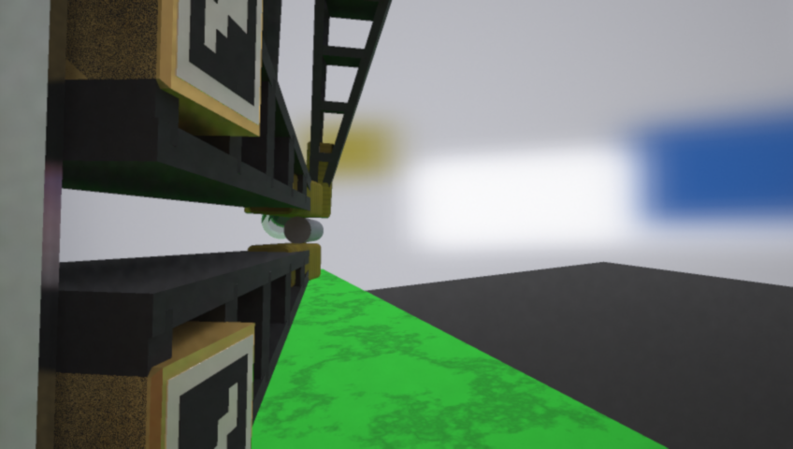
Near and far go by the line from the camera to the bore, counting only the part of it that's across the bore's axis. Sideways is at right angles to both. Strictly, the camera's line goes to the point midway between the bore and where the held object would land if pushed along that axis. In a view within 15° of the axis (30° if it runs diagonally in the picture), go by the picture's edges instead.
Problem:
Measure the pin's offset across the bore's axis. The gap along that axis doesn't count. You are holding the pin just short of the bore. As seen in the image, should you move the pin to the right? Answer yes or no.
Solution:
No

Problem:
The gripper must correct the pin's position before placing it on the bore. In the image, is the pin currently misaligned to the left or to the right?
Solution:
To the right

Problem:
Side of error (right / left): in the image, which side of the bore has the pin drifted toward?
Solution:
Right

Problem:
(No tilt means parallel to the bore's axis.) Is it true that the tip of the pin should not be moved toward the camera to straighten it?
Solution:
No

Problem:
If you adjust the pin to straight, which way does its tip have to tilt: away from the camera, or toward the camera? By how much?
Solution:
Toward the camera, 19 degrees

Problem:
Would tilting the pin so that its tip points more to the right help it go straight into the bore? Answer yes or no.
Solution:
no

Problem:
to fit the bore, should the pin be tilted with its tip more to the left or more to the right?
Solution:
left
